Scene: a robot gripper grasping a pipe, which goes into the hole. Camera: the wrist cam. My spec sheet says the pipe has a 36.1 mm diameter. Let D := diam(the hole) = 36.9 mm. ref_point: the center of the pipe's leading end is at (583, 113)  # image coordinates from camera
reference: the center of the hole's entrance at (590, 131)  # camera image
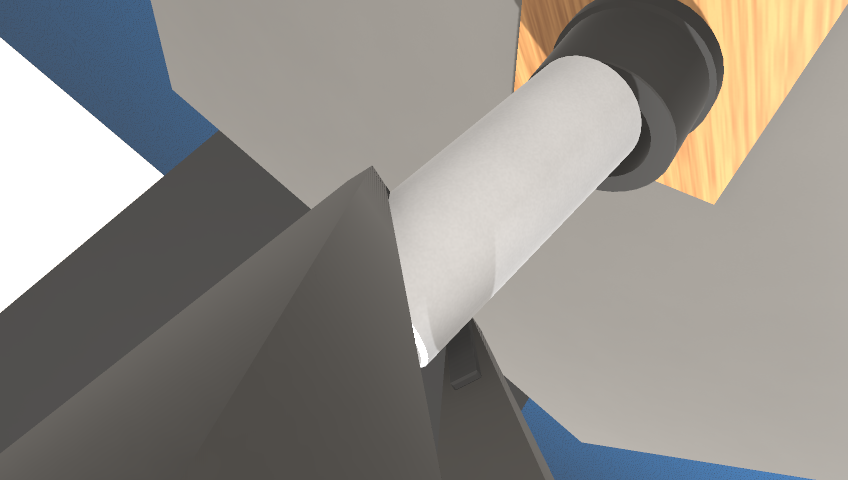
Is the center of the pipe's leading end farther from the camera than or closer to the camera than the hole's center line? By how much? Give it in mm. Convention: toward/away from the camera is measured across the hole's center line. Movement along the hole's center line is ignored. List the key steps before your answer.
Tip at (583, 113), hole at (590, 131)
Gap along the axis ≈ 2.7 mm
Pushed straight in, it lands at (587, 108)
Its miss has a component of 17.7 px closer to the camera
Scale that way ≈ 2.52 px/mm
Offset = 17.7 / 2.52 = 7.0 mm
Answer: closer, 7.0 mm
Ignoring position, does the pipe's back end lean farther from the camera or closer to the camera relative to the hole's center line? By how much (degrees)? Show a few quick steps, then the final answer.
If it were straight, the pipe would be seen about 44° from end-on
It's seen about 44° from end-on
Its back end leans 44 - 44 = 0°
Answer: 0°
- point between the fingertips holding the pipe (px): (418, 257)
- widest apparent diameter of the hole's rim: 119 px
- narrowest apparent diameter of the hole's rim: 89 px
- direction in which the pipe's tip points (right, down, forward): [0.68, -0.62, 0.39]
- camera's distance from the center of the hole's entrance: 17.0 cm
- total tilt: 8°
